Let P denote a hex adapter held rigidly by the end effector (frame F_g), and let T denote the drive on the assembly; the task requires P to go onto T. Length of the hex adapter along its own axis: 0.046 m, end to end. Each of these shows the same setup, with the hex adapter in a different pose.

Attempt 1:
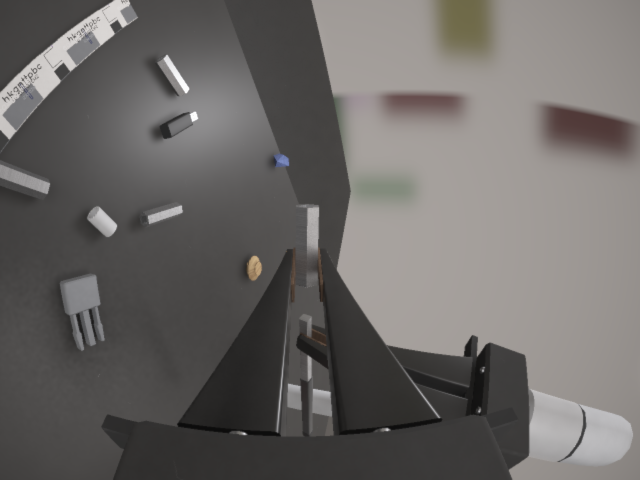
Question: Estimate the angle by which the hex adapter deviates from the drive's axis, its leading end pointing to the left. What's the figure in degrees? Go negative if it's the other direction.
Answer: 1

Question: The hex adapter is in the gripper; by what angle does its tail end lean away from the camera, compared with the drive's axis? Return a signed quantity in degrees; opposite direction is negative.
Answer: 10

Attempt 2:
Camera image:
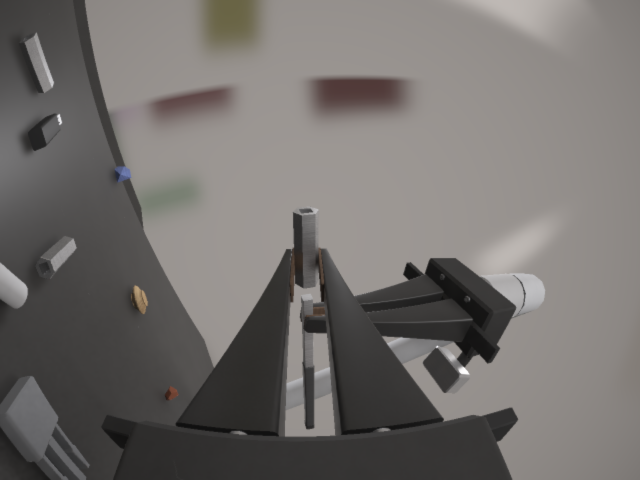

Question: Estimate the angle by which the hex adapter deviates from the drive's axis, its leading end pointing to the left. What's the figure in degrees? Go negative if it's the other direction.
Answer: 0

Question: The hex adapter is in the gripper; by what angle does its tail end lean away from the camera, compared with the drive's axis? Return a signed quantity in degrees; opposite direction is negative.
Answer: 0

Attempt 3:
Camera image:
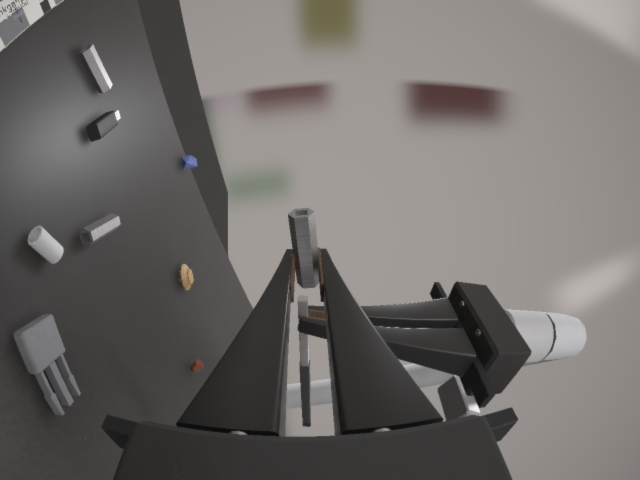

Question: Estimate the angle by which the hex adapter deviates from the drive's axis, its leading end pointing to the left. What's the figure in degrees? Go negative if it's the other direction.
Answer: -5

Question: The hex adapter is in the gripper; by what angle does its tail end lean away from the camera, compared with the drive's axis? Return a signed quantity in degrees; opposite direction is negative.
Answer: -3

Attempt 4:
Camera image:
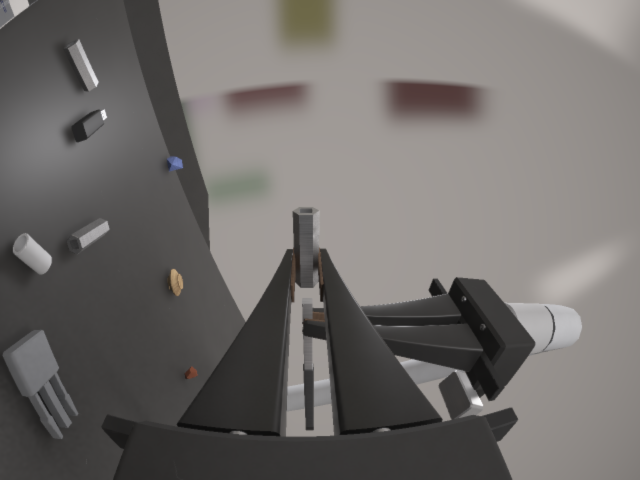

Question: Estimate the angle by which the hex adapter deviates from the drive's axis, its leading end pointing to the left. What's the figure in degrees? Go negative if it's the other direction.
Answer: 0

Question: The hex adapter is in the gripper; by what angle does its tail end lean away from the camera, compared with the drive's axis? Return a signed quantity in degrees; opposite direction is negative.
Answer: 0

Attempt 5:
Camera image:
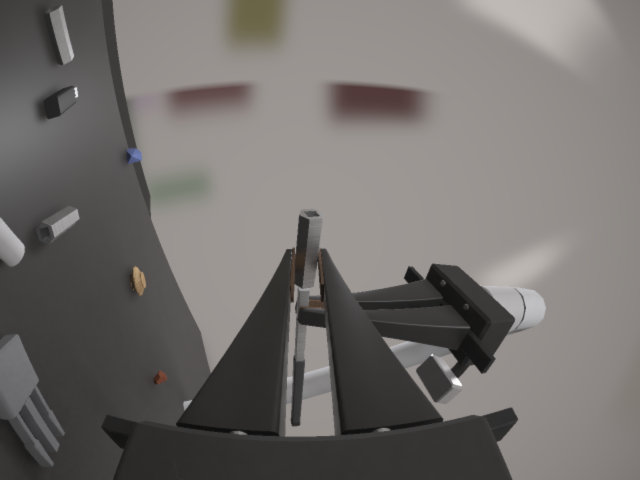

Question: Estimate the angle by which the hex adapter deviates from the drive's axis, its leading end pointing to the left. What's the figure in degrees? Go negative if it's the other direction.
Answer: 2

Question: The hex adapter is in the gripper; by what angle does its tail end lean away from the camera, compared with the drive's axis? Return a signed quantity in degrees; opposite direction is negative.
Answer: -5

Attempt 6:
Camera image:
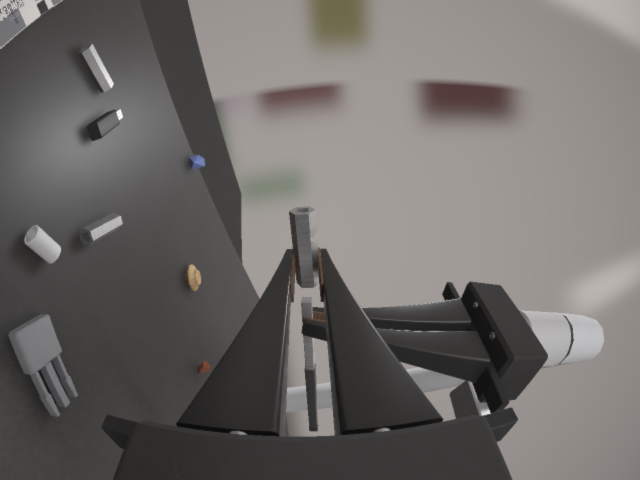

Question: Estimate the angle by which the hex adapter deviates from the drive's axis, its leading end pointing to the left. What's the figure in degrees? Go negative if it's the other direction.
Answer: -2

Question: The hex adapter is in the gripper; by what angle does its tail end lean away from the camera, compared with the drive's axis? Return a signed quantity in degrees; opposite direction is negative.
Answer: 1

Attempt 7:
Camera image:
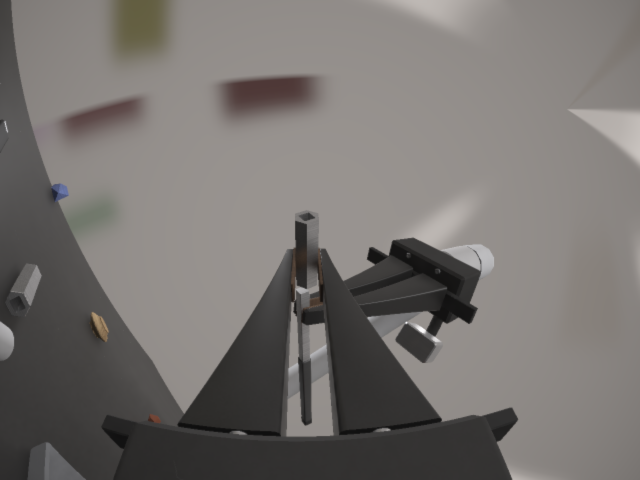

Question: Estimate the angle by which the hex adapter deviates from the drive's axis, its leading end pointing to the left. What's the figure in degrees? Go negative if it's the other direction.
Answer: 1

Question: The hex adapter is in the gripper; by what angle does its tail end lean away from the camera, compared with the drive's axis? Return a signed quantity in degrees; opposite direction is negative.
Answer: -9

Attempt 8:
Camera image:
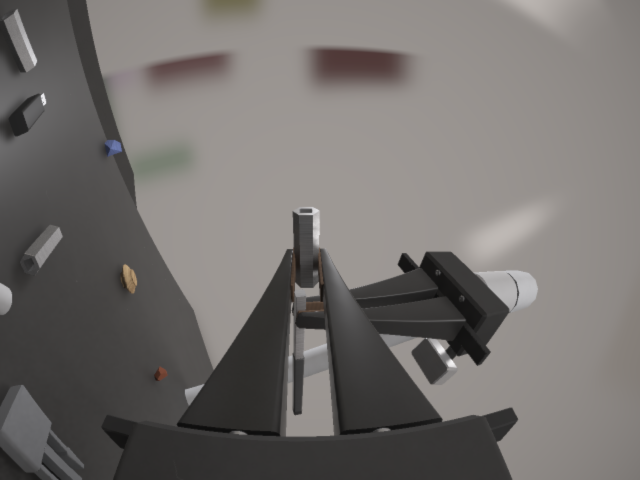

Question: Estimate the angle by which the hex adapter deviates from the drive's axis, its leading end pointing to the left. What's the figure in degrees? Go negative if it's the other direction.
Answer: -3

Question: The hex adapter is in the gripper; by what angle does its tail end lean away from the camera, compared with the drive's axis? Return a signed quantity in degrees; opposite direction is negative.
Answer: 6
